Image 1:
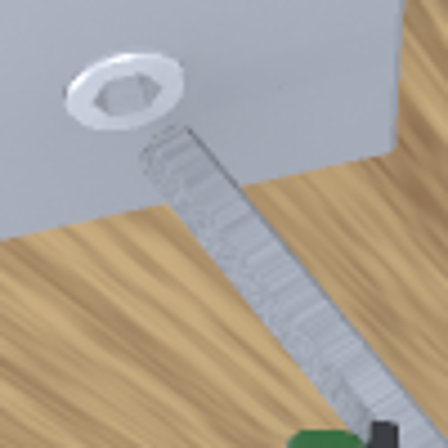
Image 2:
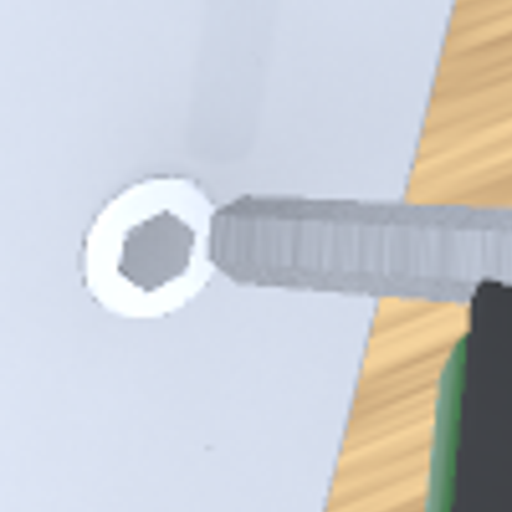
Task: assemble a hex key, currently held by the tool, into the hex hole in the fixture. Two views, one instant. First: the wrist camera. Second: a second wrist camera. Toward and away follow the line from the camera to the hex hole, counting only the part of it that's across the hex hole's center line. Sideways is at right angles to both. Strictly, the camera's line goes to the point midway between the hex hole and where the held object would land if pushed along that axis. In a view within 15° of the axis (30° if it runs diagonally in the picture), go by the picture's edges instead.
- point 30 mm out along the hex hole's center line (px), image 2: (345, 424)
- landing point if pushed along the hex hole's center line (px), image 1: (156, 118)
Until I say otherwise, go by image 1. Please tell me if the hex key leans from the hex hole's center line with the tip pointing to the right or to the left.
left
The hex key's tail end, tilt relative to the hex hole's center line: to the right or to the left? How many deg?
20.6° right
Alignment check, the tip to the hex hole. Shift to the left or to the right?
left
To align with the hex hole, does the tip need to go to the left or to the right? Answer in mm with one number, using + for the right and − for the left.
-2.1
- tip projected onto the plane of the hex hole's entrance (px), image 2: (218, 222)
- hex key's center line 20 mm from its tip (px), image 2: (389, 249)
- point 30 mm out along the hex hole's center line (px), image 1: (203, 364)
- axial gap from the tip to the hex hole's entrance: 3.3 mm
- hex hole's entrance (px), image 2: (156, 251)
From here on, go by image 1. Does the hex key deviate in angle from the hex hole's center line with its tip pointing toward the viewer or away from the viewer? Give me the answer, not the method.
toward
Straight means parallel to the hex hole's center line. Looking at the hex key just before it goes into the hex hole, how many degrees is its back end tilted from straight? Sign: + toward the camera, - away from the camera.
-4.6°
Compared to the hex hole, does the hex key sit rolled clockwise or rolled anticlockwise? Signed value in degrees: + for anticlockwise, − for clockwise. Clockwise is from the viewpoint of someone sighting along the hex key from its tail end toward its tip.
-2.6
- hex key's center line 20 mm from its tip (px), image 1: (285, 295)
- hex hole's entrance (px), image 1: (127, 95)
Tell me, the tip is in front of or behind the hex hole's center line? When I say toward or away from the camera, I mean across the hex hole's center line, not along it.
behind
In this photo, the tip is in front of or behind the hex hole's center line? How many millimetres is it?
5.0 mm behind
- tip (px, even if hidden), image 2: (238, 239)
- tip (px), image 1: (164, 145)
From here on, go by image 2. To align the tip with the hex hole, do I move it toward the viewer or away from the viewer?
toward
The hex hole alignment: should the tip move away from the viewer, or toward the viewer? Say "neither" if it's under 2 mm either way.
toward
